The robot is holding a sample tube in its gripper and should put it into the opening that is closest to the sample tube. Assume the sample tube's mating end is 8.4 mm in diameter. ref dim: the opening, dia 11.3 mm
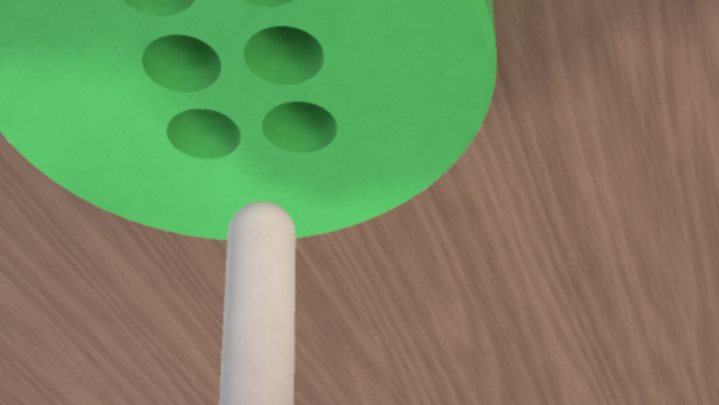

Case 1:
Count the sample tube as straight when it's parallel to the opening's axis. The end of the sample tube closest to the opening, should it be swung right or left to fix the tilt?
It should be swung right.
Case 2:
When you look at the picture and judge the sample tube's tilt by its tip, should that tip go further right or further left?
The tip should go further right.
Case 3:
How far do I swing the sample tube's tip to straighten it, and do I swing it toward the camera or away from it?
4°, away from the camera
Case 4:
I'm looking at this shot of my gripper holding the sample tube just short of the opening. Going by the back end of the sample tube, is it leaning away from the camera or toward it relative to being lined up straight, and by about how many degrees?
Away from the camera, 4°
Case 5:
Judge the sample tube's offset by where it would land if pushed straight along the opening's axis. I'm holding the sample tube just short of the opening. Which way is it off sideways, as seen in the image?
Left.
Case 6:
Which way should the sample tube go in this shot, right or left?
It should go right.
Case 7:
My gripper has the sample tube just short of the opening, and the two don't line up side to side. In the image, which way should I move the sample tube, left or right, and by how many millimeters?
Right, 1.2 mm
